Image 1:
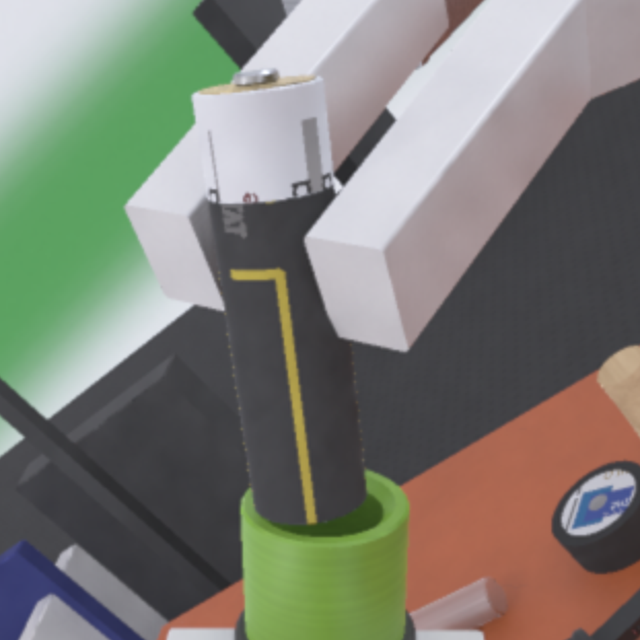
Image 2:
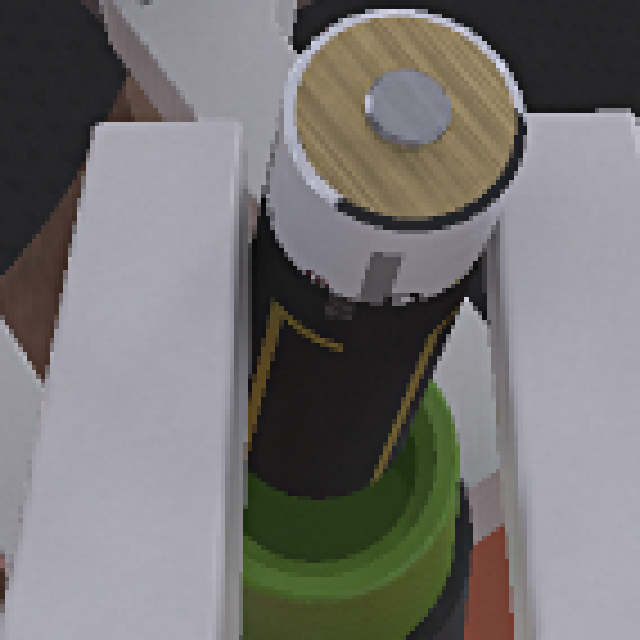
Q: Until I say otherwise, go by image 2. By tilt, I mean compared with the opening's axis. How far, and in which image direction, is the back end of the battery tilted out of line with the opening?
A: 8° to the right
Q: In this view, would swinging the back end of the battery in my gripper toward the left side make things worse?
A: No
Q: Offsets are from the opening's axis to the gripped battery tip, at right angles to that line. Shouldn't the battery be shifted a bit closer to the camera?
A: Yes
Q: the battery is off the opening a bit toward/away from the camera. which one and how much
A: away, 3 mm
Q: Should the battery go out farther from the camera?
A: No
